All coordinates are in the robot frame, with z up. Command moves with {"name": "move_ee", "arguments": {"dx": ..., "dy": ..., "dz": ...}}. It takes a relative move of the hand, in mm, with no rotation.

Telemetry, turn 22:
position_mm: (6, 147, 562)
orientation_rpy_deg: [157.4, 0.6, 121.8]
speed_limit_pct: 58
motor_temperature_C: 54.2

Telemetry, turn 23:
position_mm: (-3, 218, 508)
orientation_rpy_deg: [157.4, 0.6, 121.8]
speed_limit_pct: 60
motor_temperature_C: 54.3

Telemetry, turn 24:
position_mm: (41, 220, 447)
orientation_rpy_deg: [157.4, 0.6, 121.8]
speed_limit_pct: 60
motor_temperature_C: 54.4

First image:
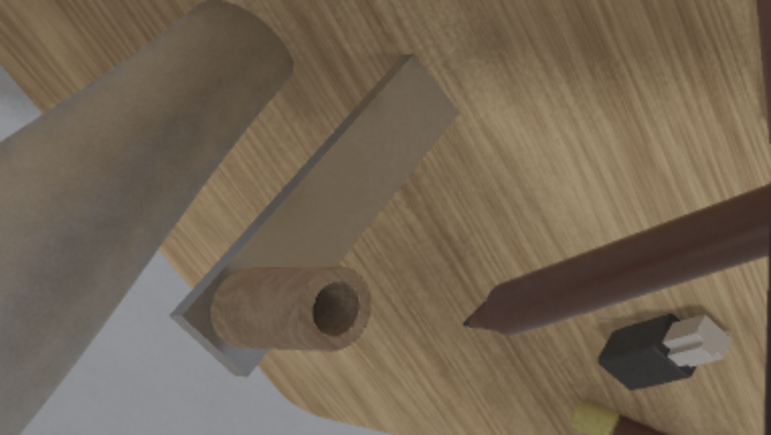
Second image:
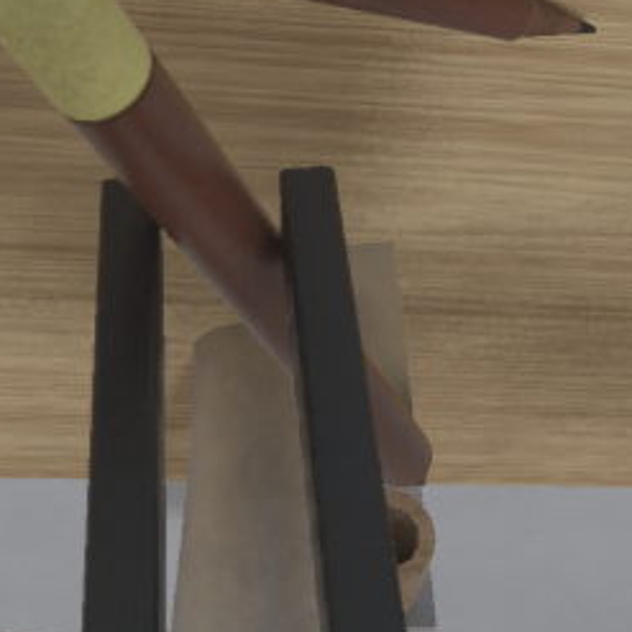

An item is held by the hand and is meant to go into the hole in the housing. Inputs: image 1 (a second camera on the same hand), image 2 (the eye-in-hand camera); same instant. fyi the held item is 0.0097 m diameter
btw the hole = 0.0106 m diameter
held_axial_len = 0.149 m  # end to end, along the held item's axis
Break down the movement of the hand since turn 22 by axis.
(35, 73, -115)
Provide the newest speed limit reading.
60%
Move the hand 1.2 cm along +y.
{"name": "move_ee", "arguments": {"dx": 0, "dy": 12, "dz": 0}}
